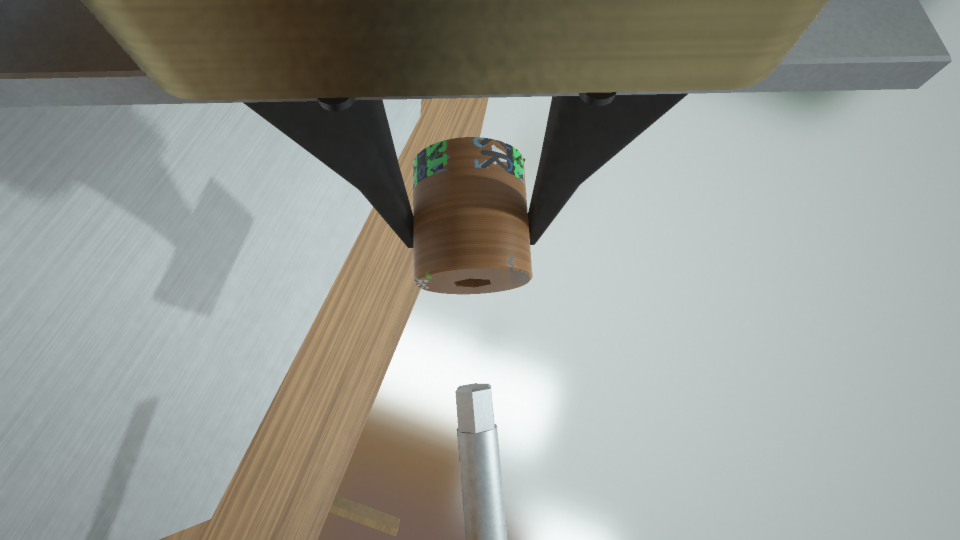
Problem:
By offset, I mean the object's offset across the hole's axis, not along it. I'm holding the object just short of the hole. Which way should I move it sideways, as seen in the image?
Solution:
Right.

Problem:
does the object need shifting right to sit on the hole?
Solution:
yes

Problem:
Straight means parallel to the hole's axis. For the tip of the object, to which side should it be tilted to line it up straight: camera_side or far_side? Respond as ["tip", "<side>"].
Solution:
["tip", "far_side"]

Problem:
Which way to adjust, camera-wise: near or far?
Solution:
Near.

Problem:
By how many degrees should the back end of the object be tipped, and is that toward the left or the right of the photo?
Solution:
3°, toward the left.
